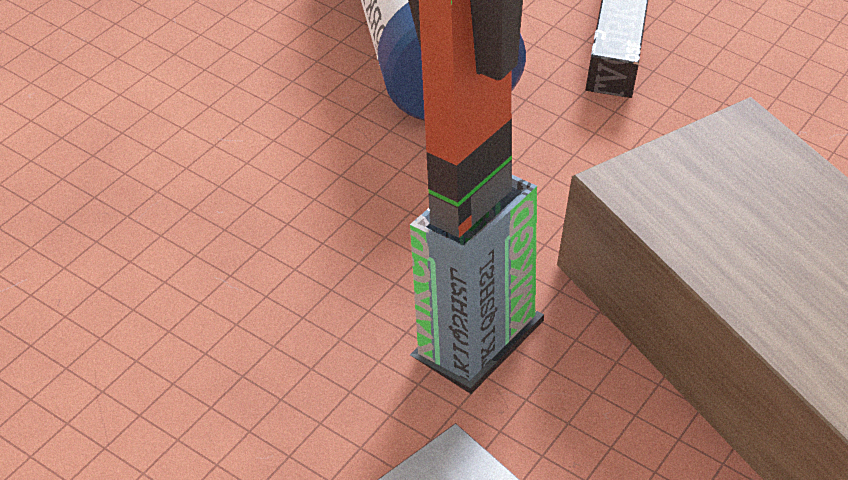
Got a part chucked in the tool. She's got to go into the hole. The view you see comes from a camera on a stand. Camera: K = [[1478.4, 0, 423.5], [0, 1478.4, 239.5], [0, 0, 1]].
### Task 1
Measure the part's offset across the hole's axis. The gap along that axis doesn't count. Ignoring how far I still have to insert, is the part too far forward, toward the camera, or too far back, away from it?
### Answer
It's too far forward.
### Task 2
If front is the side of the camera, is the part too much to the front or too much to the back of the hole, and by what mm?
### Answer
Too much to the front, 1.1 mm.
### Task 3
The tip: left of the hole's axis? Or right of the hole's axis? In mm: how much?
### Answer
Left, 0.8 mm
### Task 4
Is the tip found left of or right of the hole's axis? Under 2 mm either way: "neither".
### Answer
neither
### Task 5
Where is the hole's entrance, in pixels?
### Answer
(474, 204)
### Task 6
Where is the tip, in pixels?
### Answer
(471, 207)
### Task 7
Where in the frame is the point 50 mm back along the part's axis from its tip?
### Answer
(467, 38)
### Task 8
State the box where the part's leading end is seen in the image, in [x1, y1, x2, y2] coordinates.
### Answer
[430, 177, 511, 238]
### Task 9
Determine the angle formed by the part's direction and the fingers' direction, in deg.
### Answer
5°
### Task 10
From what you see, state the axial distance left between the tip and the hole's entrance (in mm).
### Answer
0.2 mm
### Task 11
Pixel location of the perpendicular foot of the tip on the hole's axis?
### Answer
(474, 204)
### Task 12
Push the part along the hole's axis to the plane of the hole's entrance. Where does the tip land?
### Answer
(471, 207)
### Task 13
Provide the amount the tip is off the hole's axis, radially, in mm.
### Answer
1.4 mm
